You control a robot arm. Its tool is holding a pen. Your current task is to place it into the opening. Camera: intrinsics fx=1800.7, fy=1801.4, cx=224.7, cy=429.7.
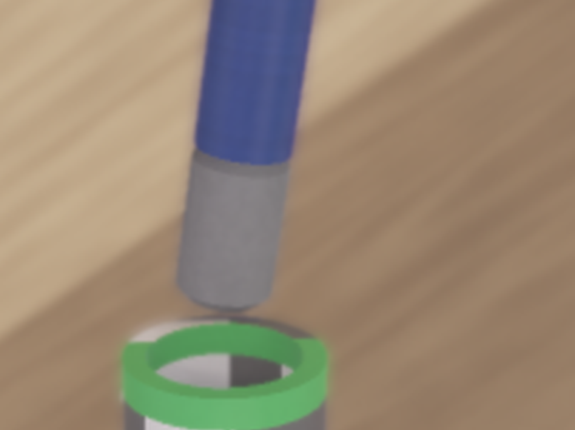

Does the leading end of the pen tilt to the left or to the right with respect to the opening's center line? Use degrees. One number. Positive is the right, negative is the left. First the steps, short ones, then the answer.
Leading end at [221, 298]
20 mm back along its center line: [256, 49]
If it were straight, that would be at [220, 46]
The difference has a component of 36.1 px to the right
At about 13.55 px/mm, that's 36.1 / 13.55 = 2.7 mm
Its rear end leans asin(2.7 / 20) = 8° that way, so its leading end points to the left
Answer: -8
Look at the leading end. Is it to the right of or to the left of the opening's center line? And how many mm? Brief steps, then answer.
Leading end at [221, 298], opening at [224, 354]
Gap along the axis ≈ 2.6 mm
Pushed straight in, it lands at [221, 328]
Its miss has a component of 2.5 px to the left
Scale that way ≈ 12.8 px/mm
Offset = 2.5 / 12.8 = 0.2 mm
Answer: left, 0.2 mm
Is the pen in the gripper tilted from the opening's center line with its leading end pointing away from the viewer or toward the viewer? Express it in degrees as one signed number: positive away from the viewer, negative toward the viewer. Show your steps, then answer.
If it were straight, the pen would be seen about 68° from end-on
It's seen about 67° from end-on
Its rear end leans 68 - 67 = 1° toward the viewer, so its leading end points away from the viewer
Answer: 1
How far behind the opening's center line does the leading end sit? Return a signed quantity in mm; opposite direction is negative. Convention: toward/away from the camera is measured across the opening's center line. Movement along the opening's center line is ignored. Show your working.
Leading end at [221, 298], opening at [224, 354]
Gap along the axis ≈ 2.6 mm
Pushed straight in, it lands at [221, 328]
Its miss has a component of 26.0 px away from the viewer
Scale that way ≈ 5.13 px/mm
Offset = 26.0 / 5.13 = 5.1 mm
Answer: 5.1
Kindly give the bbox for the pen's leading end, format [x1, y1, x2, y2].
[185, 283, 257, 313]
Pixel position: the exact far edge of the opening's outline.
[224, 323]
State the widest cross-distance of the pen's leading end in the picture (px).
73 px
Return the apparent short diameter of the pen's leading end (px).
28 px
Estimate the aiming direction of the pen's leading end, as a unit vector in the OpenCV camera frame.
[-0.13, 0.88, 0.45]
